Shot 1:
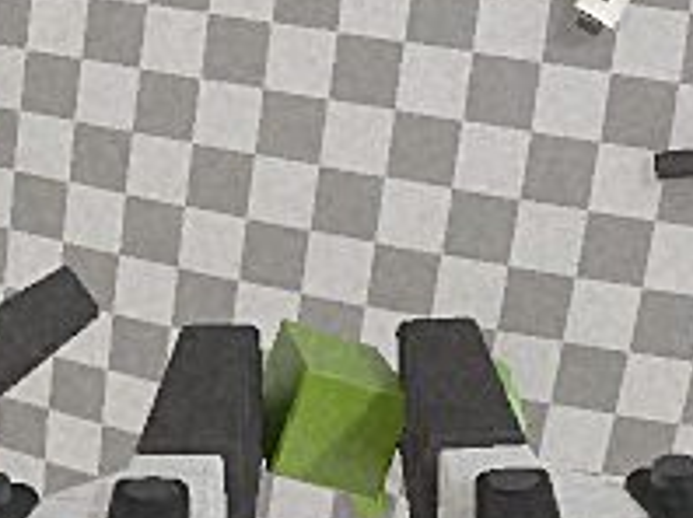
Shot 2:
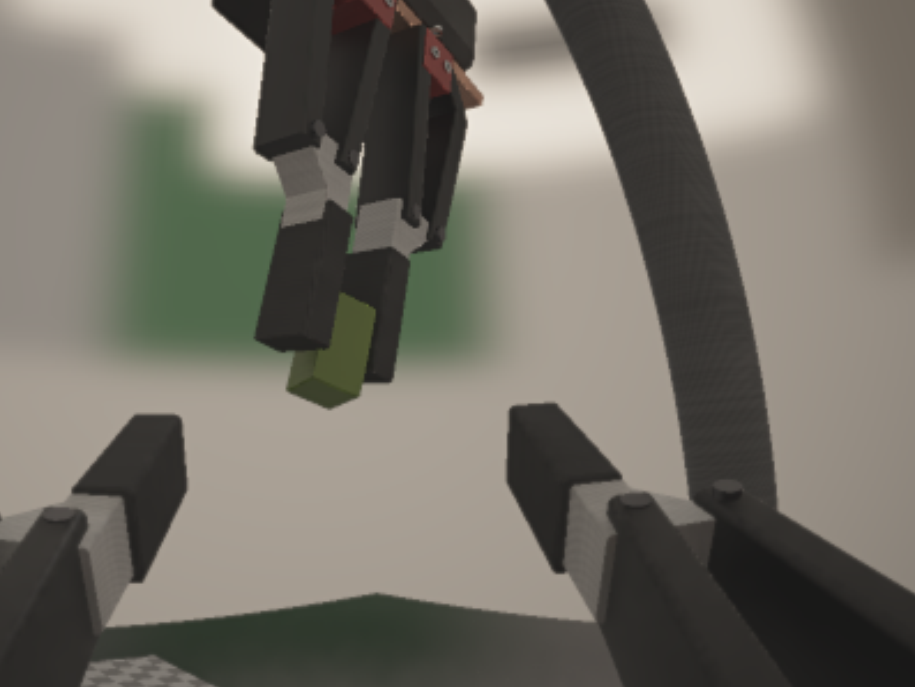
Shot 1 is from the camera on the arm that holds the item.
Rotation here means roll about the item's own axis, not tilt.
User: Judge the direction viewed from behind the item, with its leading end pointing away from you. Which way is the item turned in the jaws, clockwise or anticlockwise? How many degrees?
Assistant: 21° clockwise

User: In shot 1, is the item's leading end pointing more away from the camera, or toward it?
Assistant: Away

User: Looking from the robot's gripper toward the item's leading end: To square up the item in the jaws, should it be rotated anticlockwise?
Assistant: Yes
